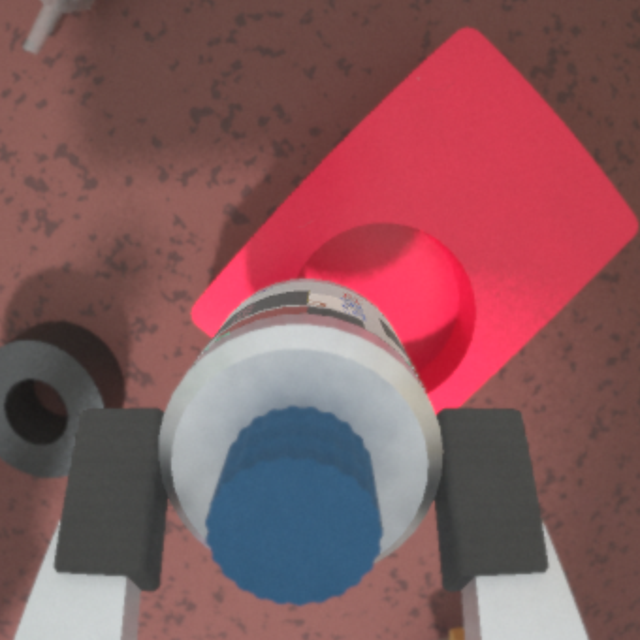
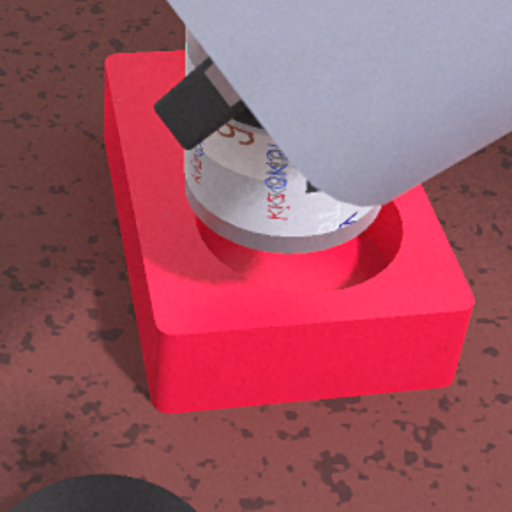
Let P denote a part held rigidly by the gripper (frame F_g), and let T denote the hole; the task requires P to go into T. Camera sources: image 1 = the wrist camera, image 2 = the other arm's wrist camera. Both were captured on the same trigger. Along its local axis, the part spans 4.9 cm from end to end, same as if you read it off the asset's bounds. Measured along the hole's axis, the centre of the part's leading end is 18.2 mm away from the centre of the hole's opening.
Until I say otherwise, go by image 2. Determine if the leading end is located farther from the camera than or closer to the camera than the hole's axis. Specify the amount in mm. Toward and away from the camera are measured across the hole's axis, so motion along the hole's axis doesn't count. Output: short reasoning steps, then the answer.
Image 2: leading end at [283, 193], hole at [299, 217]
Image 1: leading end at [307, 371], hole at [383, 318]
Let g be the gap along the axis, d the offset away from image 2's camera, and s the offset to the right in image 2
s ≈ -3.2 mm
In image 2 it looks 3.5 mm out along the axis: 0.75 g + 0.66 d + 0.01 s = 3.5
In image 1 it looks -15.4 mm across the axis (right is positive): 1.0 d - 0.03 s = -15.4
Solving: g = 18.3 mm, d = -15.5 mm
Answer: closer, 15.5 mm

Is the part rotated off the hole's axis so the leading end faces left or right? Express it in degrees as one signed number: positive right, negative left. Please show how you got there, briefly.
Leading end at [283, 193]
10 mm back along its center line: [286, 145]
If it were straight, that would be at [289, 145]
The difference has a component of 2.8 px left
At about 6.4 px/mm, that's 2.8 / 6.4 = 0.4 mm
Its rear end leans asin(0.4 / 10) = 2° that way, so its leading end points right
Answer: 2
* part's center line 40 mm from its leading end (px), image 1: [297, 489]
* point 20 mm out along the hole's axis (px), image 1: [400, 347]
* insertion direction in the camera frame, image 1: [0.00, -0.45, 0.89]
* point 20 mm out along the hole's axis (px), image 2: [311, 129]
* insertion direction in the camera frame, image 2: [-0.06, 0.80, 0.60]
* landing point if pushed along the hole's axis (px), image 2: [272, 275]
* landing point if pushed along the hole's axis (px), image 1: [306, 341]
